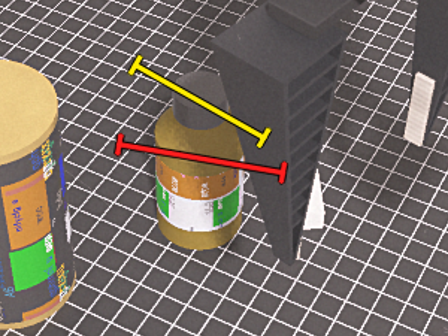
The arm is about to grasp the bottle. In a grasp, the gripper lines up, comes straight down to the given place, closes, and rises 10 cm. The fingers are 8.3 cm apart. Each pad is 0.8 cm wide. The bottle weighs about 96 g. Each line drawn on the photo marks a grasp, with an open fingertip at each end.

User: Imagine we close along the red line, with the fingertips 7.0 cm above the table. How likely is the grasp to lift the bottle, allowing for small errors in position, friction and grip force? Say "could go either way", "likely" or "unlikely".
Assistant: unlikely
